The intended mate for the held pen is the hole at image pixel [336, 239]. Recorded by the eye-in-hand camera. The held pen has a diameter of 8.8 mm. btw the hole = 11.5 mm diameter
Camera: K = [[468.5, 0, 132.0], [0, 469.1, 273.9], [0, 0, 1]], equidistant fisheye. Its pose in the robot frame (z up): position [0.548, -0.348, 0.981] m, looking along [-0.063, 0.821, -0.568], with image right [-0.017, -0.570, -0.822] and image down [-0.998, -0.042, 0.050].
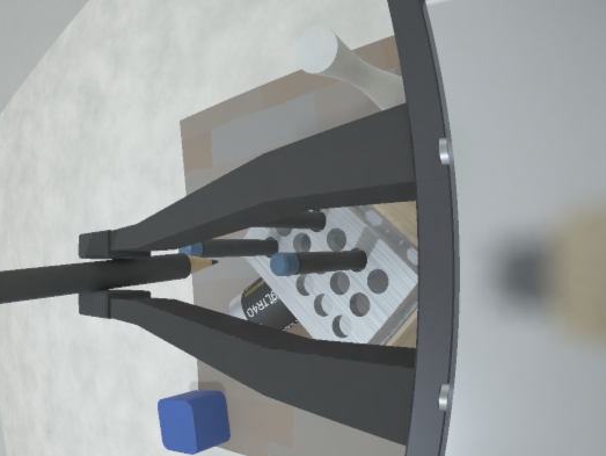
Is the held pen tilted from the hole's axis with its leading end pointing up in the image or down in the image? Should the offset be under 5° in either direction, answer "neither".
neither
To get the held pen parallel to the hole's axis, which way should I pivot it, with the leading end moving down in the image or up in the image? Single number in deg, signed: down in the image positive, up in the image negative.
3
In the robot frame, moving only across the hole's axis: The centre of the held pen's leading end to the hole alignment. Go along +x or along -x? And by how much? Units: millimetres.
+x, 8.1 mm
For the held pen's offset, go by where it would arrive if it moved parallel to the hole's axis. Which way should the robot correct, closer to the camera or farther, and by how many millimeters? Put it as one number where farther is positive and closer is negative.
-1.3 mm
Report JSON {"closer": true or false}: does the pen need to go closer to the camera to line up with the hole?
{"closer": true}
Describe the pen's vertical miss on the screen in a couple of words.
Too far down
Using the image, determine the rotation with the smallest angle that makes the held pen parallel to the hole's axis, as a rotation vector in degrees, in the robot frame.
[1, 3, 0]
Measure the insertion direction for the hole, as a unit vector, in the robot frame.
[0.00, 0.00, -1.00]
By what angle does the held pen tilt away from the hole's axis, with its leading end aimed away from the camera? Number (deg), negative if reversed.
-1
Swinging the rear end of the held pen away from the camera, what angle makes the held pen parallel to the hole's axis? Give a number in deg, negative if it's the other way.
-1
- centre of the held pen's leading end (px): [217, 261]
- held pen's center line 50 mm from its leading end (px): [96, 276]
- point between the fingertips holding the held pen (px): [100, 274]
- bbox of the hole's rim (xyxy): [326, 227, 346, 251]
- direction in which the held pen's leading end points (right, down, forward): [0.83, -0.10, 0.55]
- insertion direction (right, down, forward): [0.82, -0.05, 0.57]
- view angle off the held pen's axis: 46°
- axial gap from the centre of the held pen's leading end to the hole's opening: 82.0 mm
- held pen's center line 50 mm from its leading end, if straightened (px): [97, 267]
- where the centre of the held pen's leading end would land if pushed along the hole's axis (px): [334, 256]
